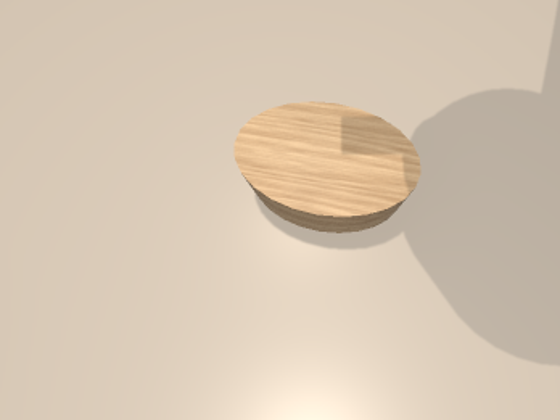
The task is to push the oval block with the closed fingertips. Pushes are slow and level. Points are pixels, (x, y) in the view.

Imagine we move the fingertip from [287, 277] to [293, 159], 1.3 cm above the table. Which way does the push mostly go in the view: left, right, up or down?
up

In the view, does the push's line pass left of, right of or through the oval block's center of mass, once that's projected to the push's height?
Left of it

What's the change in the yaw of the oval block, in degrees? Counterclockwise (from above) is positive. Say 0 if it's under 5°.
-30
